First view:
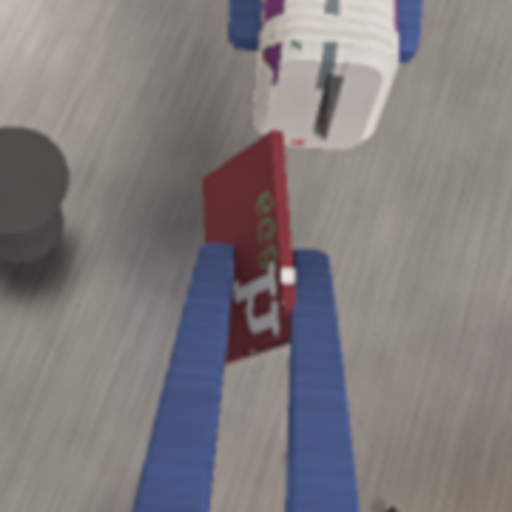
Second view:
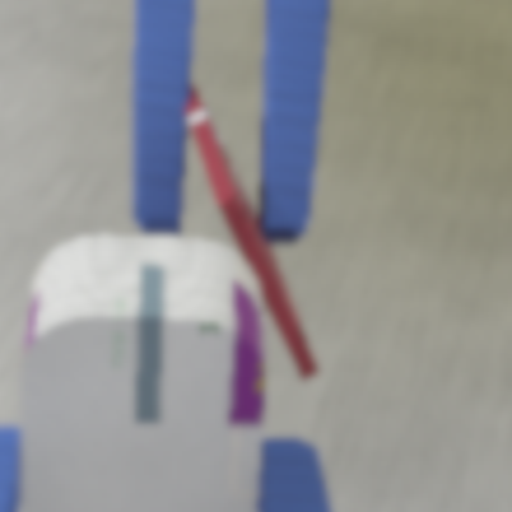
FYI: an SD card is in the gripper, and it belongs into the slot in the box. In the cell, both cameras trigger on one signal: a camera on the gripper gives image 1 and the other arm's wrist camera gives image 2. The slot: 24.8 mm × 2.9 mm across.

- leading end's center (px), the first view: [240, 155]
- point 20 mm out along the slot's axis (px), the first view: [322, 219]
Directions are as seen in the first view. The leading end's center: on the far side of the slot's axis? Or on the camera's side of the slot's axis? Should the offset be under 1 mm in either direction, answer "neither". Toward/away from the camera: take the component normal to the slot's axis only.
camera's side
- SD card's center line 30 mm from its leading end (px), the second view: [228, 175]
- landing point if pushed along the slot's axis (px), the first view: [245, 91]
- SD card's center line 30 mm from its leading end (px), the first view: [251, 341]
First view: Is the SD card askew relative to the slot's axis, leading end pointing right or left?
left
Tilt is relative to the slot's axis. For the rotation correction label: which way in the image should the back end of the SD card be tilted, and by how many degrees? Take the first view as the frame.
Left, 7°
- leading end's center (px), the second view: [270, 292]
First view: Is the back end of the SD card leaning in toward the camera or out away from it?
away
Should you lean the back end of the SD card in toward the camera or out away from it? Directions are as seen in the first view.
toward
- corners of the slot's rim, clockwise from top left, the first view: [327, 74], [344, 75], [326, 140], [310, 139]
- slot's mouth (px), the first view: [326, 109]
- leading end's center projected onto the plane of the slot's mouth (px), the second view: [275, 354]
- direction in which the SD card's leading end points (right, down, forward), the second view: [0.07, 0.46, -0.88]
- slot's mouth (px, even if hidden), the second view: [132, 384]
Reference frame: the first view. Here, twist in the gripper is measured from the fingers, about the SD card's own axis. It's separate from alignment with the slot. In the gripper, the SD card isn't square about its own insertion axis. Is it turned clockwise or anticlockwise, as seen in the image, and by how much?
clockwise, 29°
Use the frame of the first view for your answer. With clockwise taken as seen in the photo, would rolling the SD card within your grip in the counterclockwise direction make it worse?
No
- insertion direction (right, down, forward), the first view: [0.07, -0.91, 0.40]
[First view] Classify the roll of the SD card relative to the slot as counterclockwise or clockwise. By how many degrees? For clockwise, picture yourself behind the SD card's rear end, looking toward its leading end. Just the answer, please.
clockwise, 26 degrees
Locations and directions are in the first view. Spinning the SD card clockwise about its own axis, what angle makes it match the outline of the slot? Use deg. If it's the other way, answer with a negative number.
-26
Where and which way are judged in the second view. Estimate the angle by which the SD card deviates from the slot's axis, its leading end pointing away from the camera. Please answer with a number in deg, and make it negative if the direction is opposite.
-4
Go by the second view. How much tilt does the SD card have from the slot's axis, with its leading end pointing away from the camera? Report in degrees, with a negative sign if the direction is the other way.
-4
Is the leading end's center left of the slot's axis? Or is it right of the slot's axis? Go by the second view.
right
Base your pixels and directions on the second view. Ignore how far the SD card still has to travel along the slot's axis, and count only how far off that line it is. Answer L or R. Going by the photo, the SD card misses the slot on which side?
R
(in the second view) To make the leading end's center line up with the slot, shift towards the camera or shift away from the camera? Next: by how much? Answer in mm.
away, 3.6 mm
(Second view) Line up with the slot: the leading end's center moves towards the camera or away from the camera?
away
